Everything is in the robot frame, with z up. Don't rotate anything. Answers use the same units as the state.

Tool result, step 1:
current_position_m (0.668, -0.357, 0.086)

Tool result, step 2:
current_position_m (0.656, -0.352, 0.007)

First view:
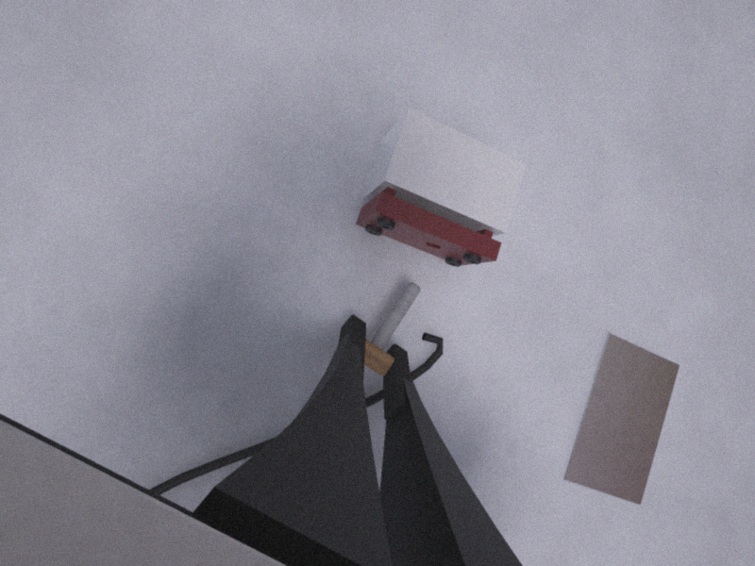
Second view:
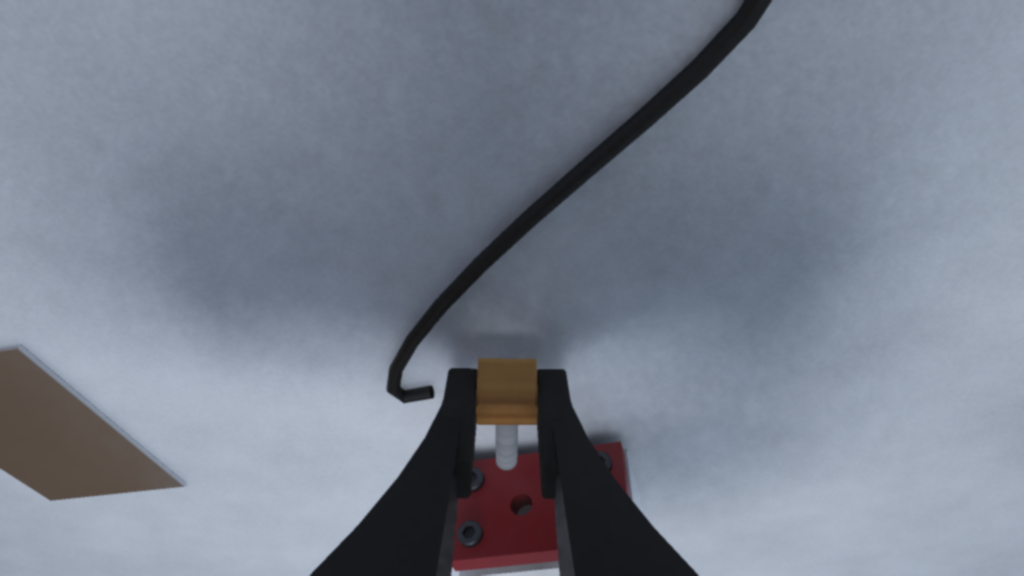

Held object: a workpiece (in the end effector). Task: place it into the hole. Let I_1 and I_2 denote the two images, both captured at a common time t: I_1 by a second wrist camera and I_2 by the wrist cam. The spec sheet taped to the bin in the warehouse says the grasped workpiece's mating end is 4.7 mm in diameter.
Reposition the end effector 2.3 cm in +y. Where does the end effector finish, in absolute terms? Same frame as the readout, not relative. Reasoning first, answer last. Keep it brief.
Now at (0.656, -0.352, 0.007)
Move by (0.000, 0.023, 0.000)
x: 0.656 + 0.000 = 0.656
y: -0.352 + 0.023 = -0.329
z: 0.007 + 0.000 = 0.007
Answer: (0.656, -0.329, 0.007)

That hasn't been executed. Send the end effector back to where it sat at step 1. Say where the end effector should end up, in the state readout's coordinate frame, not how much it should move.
(0.668, -0.357, 0.086)
